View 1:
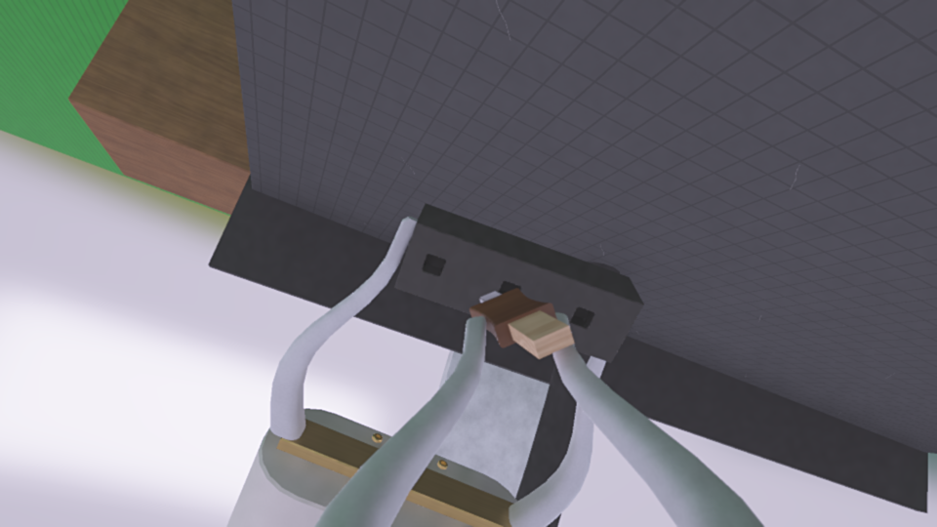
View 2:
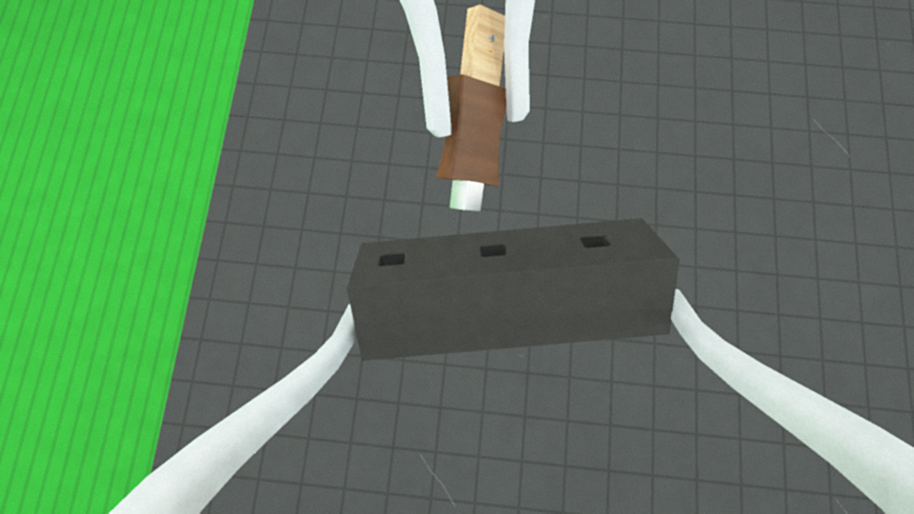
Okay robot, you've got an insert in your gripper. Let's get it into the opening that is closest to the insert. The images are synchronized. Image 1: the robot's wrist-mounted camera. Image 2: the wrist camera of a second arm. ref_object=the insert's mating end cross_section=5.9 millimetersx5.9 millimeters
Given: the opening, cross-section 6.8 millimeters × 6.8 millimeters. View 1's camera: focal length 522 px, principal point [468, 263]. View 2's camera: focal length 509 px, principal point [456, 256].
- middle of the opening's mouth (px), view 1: [509, 292]
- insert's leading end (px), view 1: [490, 302]
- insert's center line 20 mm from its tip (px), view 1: [511, 315]
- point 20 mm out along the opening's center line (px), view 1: [510, 320]
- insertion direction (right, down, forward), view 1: [0.06, -0.39, 0.92]
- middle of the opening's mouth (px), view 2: [493, 249]
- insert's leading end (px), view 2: [465, 209]
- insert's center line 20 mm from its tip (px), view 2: [474, 130]
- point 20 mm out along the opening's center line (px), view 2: [489, 178]
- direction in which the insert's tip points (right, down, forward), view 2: [-0.11, 0.99, 0.10]
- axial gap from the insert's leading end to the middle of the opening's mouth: 12 mm
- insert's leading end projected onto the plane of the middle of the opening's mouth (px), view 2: [468, 252]
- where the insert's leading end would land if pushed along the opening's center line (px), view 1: [490, 286]
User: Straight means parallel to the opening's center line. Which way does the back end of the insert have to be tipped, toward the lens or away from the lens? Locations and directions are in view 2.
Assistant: Toward the lens
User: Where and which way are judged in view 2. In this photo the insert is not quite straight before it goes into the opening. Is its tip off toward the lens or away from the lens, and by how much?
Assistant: Toward the lens, 22°
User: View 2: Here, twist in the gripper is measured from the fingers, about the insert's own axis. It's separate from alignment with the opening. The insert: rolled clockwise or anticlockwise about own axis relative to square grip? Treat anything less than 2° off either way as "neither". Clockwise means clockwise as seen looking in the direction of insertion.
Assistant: anticlockwise
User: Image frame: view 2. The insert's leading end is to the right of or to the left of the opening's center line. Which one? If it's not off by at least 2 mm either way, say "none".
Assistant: left
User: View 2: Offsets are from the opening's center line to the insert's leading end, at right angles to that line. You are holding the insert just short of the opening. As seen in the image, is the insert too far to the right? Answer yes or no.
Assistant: No
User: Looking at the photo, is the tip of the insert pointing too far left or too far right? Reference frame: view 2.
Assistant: It's pointing too far left.
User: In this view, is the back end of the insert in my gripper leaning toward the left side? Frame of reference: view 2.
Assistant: No
